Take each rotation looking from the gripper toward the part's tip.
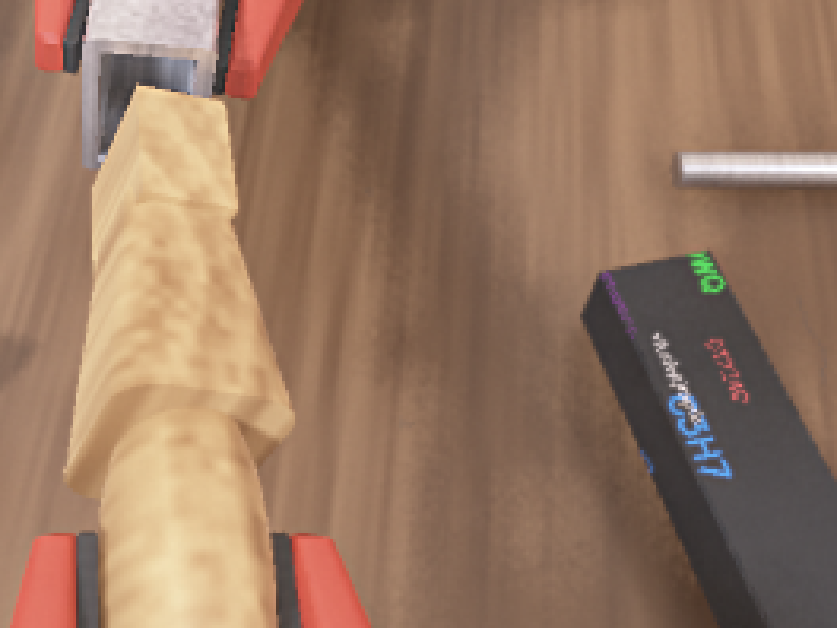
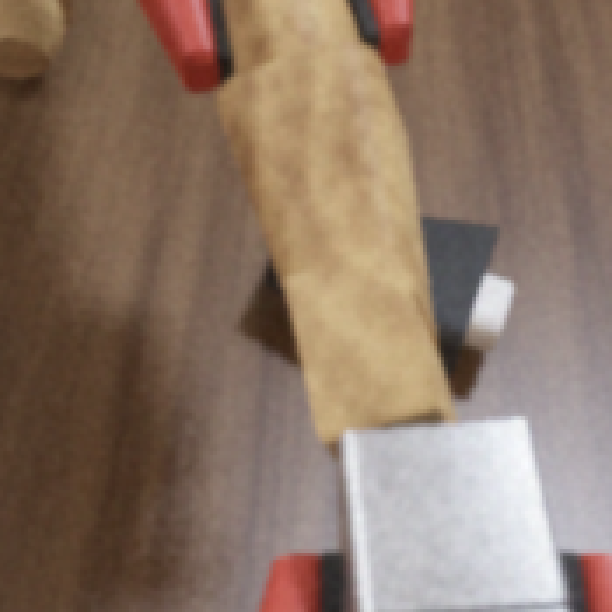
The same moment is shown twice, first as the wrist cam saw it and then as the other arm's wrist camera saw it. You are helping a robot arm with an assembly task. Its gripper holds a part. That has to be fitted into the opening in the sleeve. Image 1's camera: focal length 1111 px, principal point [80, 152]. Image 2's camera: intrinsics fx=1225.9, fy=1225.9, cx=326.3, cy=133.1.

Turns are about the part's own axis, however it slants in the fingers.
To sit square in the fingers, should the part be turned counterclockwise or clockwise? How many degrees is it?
counterclockwise, 15 degrees
